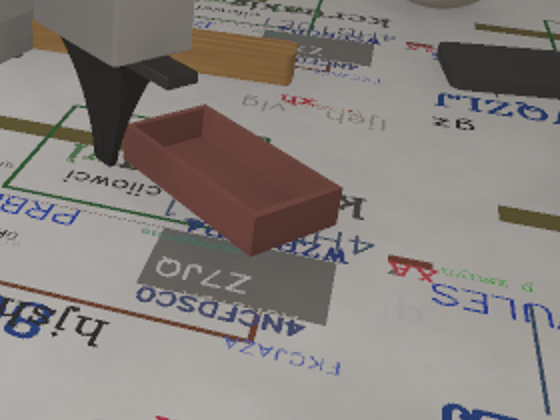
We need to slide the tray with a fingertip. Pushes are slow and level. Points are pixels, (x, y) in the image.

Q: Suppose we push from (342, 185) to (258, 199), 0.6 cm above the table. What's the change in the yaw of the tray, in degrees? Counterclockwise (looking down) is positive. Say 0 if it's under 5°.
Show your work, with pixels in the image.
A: In the image, it goes mostly left.
The center of mass is at (224, 177).
The push's line passes below the center of mass.
Pushing left, below the center of mass, turns it clockwise.
Answer: -16
